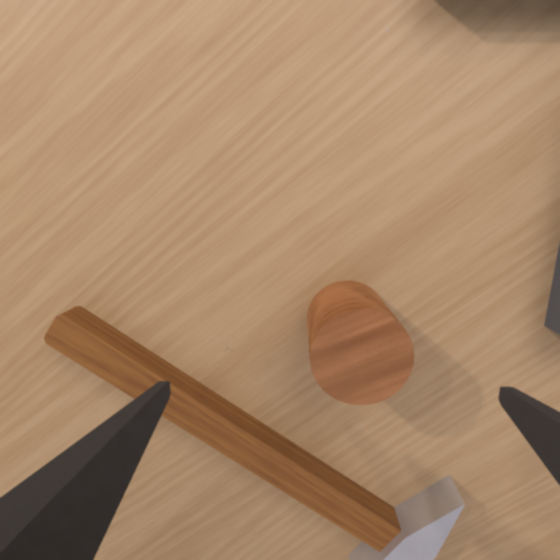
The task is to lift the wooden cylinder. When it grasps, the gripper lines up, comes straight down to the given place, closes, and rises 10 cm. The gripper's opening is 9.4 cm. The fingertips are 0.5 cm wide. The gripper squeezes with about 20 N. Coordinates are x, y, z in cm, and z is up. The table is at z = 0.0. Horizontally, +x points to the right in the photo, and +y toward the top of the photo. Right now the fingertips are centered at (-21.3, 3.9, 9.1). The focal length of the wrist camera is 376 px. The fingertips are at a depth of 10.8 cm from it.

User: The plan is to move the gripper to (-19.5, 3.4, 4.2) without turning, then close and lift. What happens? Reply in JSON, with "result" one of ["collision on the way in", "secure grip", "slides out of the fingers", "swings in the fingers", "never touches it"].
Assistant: {"result": "secure grip"}

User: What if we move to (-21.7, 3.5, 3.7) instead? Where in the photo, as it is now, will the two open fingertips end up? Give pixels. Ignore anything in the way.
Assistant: (201, 332) and (420, 334)

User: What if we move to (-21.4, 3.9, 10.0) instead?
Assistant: (156, 405) and (515, 411)

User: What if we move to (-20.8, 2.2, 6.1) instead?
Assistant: (211, 388) and (464, 393)

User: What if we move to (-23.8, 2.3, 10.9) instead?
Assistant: (56, 477) and (424, 487)
